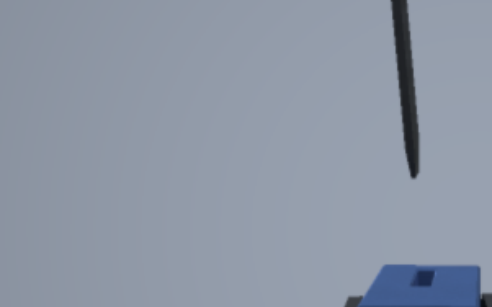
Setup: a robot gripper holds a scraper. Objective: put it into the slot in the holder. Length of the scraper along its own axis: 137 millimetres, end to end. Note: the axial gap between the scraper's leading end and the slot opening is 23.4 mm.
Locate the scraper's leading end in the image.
(415, 175)
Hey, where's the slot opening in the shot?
(424, 277)
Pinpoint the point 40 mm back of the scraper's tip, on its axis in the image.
(401, 21)
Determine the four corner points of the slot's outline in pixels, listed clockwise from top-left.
(418, 268), (435, 269), (430, 285), (411, 285)
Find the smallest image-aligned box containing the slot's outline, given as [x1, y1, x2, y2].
[411, 268, 435, 285]
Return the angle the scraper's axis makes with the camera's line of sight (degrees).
80.1°
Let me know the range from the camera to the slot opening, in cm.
17.8 cm
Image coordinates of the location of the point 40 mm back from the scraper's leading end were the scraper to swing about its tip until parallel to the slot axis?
(413, 21)
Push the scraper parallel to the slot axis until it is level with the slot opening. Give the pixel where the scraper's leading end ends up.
(416, 260)
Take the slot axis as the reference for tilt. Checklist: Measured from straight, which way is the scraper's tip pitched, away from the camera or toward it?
The tip is pitched 4.0° away from the camera.
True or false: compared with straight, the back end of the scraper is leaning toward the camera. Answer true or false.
true
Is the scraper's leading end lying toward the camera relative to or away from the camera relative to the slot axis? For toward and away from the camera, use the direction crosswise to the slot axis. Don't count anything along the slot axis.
away
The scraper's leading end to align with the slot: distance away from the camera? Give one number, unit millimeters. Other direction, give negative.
-19
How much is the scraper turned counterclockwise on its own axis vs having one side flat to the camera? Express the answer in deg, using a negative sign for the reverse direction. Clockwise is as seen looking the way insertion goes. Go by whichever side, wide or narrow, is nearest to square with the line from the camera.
-6.8
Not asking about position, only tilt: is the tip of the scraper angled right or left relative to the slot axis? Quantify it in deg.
right, 4.5°
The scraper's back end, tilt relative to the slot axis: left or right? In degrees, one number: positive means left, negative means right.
4.5
